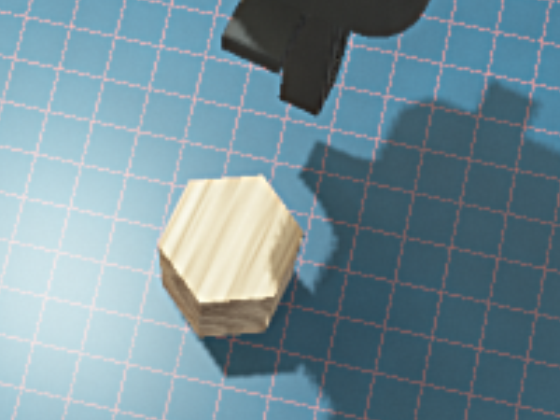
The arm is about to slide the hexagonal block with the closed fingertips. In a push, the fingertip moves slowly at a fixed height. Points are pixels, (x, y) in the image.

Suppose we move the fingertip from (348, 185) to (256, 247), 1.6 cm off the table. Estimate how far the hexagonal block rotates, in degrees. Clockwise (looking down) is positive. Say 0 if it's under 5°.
0
